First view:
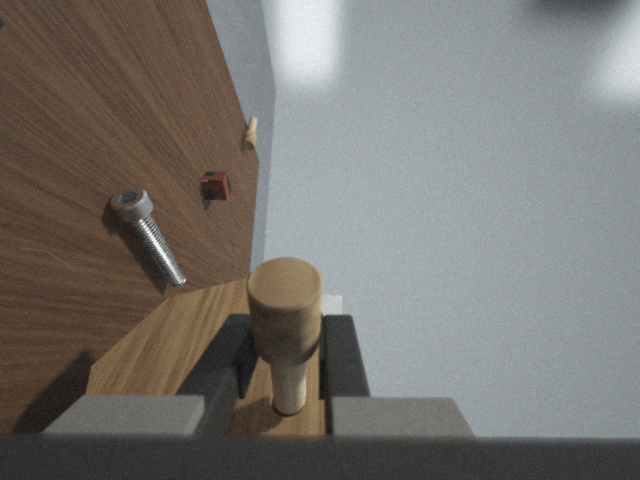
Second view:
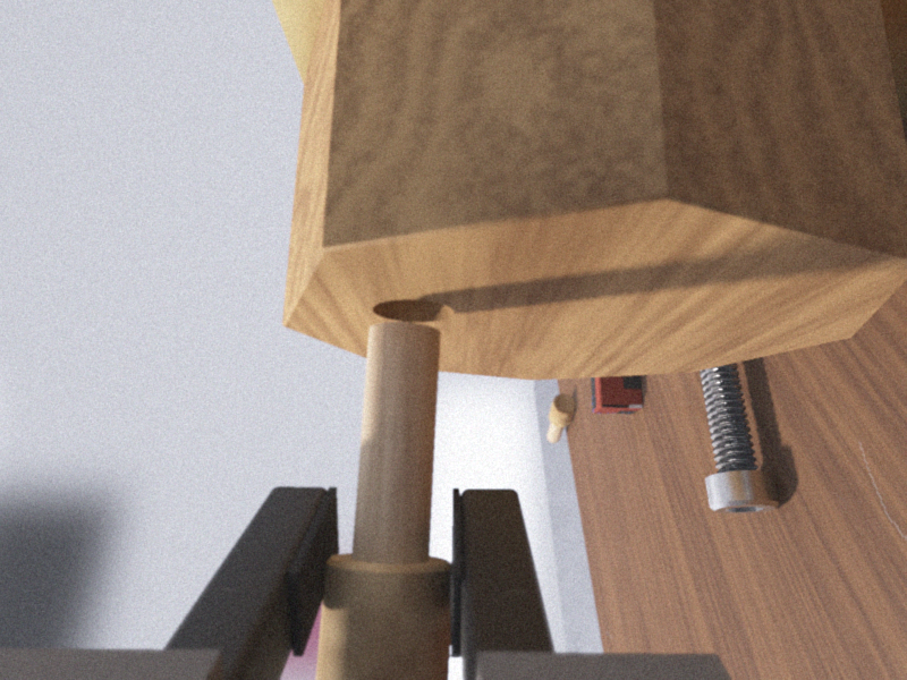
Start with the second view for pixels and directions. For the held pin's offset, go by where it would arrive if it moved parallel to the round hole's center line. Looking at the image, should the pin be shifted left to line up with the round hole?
No
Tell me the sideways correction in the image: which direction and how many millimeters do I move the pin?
Right, 0.9 mm
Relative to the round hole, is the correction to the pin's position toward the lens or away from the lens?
Away from the lens
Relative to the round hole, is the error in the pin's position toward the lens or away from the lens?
Toward the lens
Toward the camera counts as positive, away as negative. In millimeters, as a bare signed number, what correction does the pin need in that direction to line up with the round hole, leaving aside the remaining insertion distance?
-1.2
